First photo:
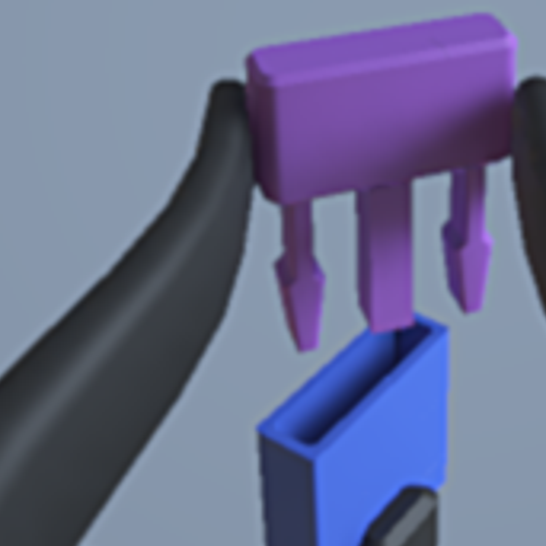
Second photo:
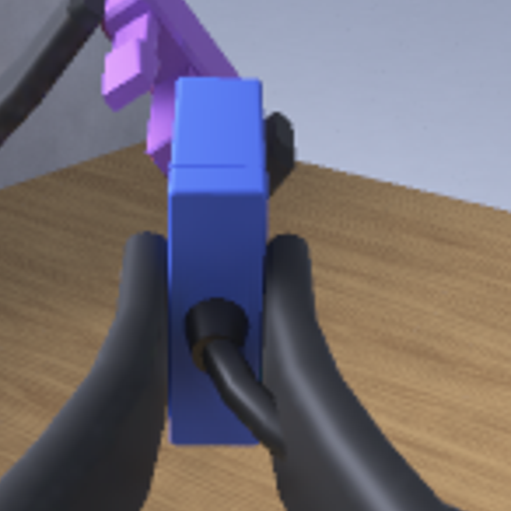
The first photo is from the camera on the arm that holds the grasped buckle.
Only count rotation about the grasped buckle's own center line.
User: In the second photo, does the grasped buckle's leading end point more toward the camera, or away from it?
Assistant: Toward
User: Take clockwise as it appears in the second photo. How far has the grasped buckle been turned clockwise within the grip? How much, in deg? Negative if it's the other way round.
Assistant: 19
